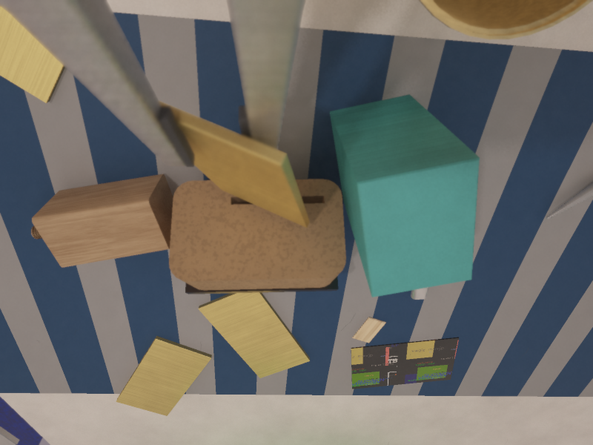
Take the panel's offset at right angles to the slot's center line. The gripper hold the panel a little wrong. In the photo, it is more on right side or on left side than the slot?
Left side

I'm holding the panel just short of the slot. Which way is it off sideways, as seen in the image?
Left.

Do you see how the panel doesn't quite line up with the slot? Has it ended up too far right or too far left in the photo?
It's ended up too far left.

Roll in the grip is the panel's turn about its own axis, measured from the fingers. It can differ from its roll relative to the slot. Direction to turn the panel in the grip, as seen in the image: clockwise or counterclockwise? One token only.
counterclockwise

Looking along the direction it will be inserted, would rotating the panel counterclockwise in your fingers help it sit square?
Yes

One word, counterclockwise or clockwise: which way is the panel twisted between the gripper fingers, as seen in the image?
clockwise

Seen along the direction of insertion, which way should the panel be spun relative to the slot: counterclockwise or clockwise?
It should be spun counterclockwise.

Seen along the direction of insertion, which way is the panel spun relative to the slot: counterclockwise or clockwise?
It's spun clockwise.

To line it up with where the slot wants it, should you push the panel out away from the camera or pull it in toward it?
Push out

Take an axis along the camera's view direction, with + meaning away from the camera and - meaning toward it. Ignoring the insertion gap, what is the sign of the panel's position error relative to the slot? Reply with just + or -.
-

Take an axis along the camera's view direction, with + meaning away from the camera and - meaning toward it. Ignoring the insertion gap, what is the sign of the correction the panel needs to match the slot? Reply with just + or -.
+

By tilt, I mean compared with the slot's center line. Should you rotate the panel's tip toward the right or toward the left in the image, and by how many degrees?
Toward the left, 8°

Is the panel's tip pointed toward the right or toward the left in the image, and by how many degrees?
Toward the right, 8°

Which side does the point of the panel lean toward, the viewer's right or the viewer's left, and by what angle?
The viewer's right, 8°

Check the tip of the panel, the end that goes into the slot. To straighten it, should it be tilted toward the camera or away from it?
Toward the camera

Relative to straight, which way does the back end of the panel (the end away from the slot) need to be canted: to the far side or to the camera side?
Far side
